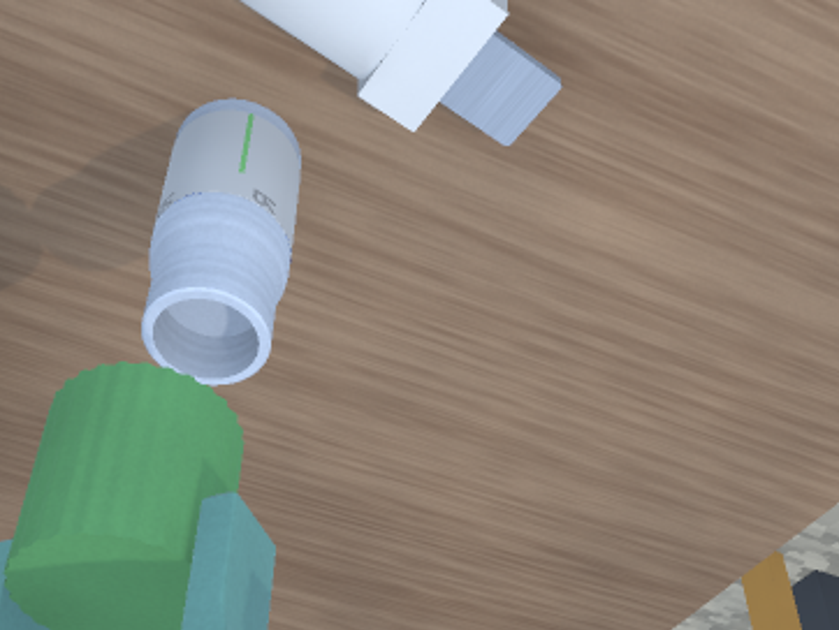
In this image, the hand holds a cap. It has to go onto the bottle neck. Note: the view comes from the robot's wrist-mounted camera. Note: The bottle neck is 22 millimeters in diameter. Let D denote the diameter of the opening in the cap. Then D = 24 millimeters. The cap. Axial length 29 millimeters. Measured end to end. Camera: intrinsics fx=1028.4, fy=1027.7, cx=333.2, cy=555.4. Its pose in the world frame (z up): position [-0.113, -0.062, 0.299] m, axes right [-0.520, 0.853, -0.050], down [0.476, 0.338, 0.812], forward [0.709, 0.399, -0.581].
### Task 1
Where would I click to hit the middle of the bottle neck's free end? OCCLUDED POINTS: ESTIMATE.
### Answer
[205, 340]

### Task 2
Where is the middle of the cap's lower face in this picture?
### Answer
[147, 432]

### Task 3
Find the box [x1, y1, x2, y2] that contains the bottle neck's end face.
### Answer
[143, 291, 267, 385]

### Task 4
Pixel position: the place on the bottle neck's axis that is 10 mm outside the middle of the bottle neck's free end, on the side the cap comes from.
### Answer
[198, 382]

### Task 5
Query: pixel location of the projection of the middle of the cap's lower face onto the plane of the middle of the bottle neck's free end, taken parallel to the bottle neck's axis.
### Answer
[175, 299]

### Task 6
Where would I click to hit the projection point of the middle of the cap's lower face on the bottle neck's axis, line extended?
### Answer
[182, 471]

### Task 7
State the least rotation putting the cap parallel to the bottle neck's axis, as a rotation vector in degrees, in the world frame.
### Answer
[0, 0, 0]

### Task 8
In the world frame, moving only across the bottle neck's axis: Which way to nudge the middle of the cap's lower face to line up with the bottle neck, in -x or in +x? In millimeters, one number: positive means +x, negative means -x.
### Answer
5

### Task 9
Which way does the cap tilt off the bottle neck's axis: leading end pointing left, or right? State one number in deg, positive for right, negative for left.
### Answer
0

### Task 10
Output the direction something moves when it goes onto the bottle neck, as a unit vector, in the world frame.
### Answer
[0.00, 0.00, -1.00]

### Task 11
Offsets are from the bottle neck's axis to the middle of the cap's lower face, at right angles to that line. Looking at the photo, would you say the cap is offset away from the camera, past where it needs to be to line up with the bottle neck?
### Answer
No

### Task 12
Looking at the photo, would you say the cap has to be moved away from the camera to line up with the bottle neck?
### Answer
Yes

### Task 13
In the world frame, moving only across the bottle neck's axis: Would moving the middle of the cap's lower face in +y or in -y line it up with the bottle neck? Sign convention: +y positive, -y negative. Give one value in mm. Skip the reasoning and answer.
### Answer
8
